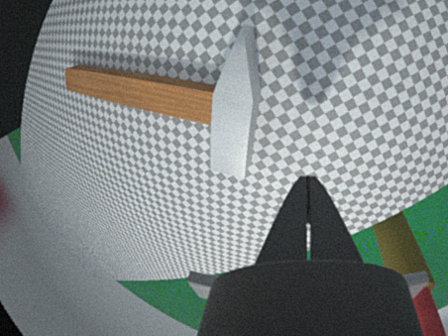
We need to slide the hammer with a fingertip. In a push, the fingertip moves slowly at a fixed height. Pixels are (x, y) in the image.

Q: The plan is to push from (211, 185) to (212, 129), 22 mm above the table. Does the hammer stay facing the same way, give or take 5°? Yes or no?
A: Yes
